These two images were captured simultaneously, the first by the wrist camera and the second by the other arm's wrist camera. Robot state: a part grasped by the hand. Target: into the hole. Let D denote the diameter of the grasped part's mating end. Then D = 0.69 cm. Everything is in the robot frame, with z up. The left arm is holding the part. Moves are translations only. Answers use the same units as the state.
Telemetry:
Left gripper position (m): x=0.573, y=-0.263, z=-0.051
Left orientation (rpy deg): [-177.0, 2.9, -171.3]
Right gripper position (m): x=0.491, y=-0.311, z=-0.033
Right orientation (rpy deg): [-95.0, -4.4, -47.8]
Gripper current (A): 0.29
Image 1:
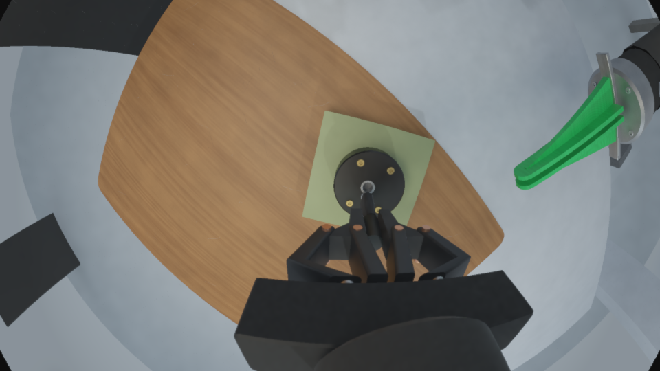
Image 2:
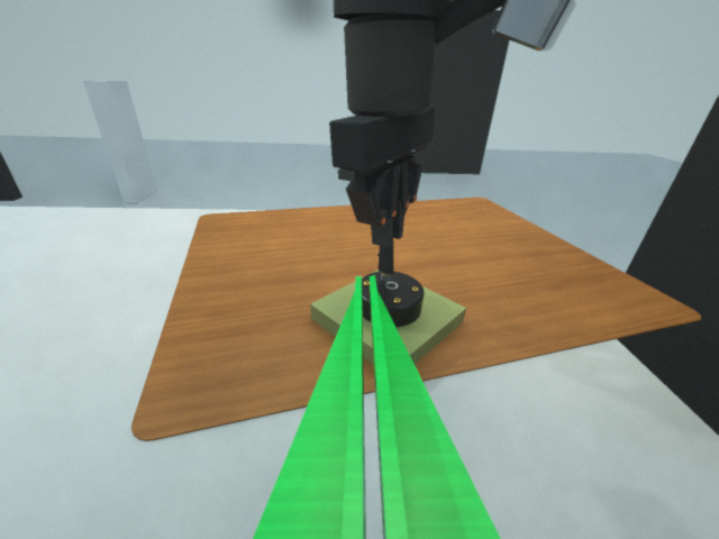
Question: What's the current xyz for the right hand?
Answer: x=0.491, y=-0.311, z=-0.033
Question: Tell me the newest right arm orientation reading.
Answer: [-95.0, -4.4, -47.8]
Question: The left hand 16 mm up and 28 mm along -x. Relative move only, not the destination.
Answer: x=-0.028, y=0.000, z=0.016
